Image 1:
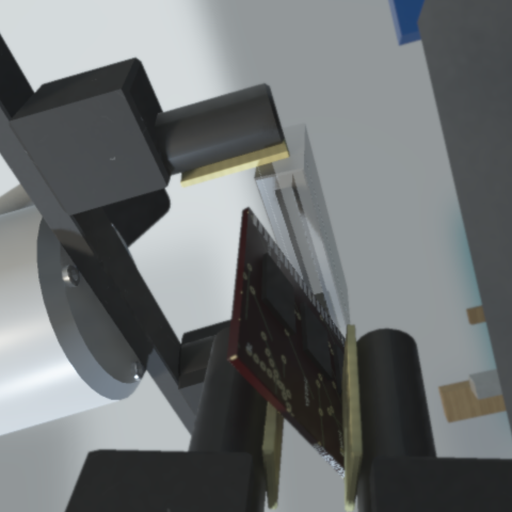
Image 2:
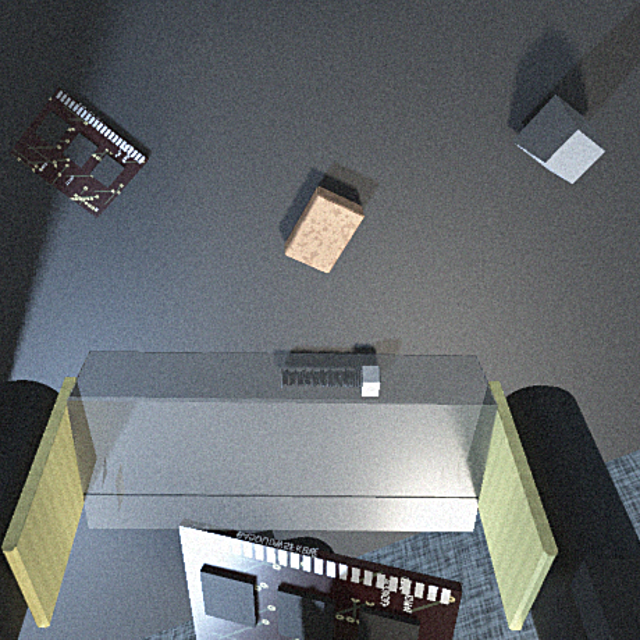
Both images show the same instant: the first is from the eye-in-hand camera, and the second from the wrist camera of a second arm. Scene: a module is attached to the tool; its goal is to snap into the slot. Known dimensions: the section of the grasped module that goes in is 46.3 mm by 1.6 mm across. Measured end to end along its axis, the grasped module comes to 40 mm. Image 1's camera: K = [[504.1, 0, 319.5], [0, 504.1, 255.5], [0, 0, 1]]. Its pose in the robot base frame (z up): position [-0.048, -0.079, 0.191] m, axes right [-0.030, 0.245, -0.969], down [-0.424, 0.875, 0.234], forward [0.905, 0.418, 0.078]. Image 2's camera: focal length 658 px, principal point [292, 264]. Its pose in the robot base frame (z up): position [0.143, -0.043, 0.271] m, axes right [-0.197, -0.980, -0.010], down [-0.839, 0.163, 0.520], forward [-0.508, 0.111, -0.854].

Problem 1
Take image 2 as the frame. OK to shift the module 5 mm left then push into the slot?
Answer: No. Tilt the module's back end 4 degrees toward the camera, pivoting on its leading end. Twist it 15 degrees clockwise, as seen from its back end. Then make that move, and push it straight in.
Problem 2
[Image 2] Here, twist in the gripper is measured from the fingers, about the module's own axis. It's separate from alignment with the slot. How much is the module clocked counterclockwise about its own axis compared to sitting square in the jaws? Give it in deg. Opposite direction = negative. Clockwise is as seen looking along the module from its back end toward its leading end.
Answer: 30
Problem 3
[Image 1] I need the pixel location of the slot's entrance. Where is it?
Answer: [309, 272]
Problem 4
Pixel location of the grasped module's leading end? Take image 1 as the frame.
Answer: [303, 286]
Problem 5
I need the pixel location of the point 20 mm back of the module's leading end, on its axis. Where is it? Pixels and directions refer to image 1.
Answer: [308, 352]
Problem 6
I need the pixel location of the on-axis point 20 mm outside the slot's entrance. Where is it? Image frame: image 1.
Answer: [308, 332]
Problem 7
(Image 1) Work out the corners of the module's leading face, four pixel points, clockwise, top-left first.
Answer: [243, 210], [250, 207], [351, 346], [345, 348]
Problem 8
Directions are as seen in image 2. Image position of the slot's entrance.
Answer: [281, 502]
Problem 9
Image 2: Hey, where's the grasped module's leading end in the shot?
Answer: [314, 552]
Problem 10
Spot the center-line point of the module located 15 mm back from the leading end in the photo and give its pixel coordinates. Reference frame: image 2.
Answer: [314, 607]
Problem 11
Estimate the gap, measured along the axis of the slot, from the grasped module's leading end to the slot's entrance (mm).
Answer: 11
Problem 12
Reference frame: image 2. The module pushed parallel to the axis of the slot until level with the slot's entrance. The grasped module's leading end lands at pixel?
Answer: [317, 503]
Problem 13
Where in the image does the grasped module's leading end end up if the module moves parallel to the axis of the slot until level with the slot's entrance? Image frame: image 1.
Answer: [303, 255]
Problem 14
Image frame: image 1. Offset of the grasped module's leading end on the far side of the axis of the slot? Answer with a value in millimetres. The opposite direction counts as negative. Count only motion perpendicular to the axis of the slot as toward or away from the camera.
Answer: -5
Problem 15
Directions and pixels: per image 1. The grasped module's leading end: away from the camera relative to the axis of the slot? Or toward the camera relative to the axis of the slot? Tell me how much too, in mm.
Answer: 5 mm toward
